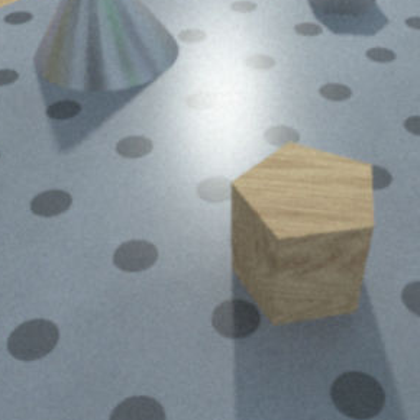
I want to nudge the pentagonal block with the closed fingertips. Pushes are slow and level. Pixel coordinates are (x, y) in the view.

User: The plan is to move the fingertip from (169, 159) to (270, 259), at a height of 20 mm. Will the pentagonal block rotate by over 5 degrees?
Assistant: Yes.
